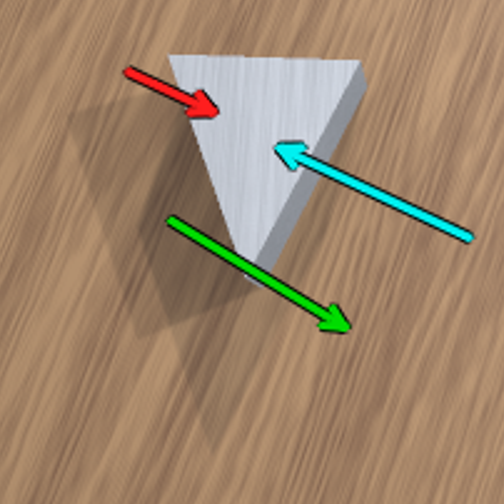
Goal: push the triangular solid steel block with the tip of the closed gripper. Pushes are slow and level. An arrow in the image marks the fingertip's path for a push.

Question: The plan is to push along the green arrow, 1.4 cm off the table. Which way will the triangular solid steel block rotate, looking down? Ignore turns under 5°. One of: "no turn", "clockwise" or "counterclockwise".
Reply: counterclockwise

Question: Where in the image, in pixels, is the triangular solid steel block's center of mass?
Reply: (265, 139)

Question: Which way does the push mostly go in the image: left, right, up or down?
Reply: right

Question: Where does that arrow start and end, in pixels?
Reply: From (171, 220) to (344, 327)
